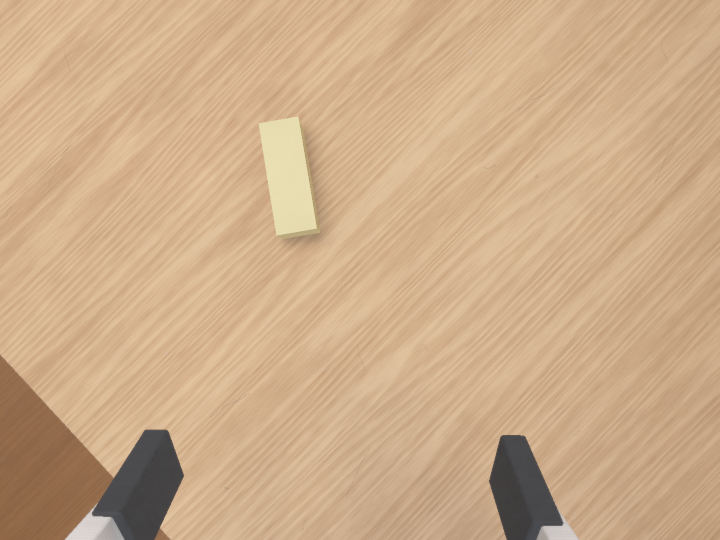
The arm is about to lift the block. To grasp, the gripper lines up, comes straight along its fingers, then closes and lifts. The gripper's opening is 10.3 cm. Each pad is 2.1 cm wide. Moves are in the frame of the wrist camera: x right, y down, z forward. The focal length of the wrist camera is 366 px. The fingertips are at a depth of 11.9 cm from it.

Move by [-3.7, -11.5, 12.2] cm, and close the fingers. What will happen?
It's held firmly, and lifts cleanly.

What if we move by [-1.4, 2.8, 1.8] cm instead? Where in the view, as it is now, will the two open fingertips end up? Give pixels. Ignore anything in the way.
[163, 503] and [437, 508]

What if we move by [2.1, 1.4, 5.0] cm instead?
[276, 430] and [499, 433]

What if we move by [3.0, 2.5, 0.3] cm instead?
[271, 521] and [580, 527]

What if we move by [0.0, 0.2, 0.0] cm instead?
[177, 459] and [493, 465]
